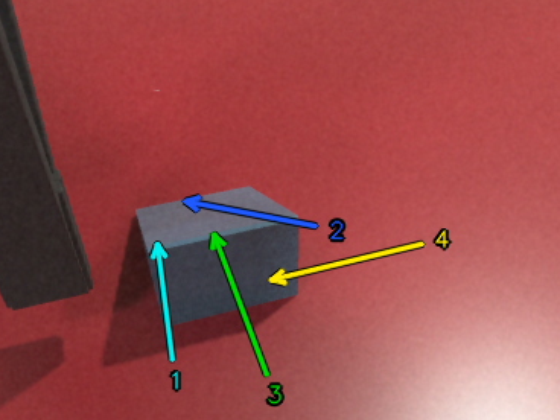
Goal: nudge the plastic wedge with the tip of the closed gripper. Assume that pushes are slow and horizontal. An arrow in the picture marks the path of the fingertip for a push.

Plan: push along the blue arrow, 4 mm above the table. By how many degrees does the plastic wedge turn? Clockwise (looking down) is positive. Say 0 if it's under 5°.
-45
